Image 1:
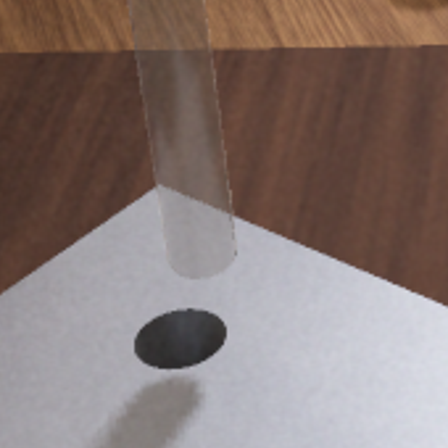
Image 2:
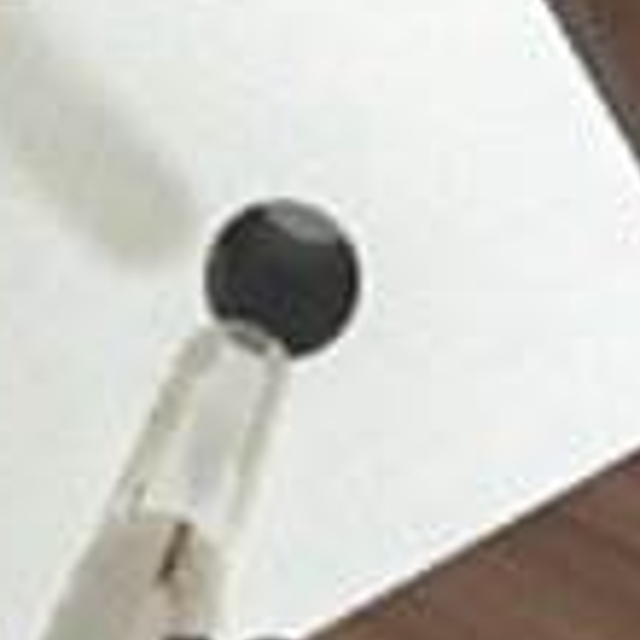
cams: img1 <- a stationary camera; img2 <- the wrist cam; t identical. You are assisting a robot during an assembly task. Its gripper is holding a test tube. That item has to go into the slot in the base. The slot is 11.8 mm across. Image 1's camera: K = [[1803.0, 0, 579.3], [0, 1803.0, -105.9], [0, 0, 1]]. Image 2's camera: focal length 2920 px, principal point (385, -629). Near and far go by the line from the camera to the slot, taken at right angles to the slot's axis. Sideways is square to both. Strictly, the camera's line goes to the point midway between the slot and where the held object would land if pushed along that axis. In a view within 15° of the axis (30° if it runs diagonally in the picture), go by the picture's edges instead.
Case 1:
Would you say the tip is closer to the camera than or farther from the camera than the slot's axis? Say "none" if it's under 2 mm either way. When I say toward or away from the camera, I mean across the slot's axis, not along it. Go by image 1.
none
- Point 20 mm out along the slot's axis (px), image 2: (255, 352)
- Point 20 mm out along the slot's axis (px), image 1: (161, 211)
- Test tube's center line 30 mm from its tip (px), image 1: (174, 54)
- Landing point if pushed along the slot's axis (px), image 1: (214, 339)
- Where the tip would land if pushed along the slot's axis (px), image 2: (251, 332)
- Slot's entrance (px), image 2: (282, 280)
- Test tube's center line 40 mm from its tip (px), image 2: (155, 579)
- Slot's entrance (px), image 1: (180, 338)
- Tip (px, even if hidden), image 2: (232, 380)
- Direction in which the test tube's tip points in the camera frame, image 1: [0.02, 0.90, 0.44]
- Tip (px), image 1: (203, 259)
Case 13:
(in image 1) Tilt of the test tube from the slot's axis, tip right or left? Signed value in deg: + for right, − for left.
0
